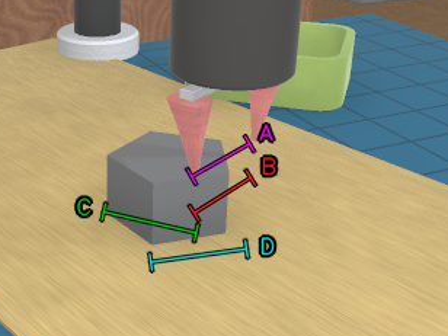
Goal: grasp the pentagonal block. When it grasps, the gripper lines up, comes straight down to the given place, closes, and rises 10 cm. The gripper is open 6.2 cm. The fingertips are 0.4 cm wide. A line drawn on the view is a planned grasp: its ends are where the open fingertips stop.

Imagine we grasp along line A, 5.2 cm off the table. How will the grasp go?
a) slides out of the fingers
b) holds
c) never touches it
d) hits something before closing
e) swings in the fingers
c
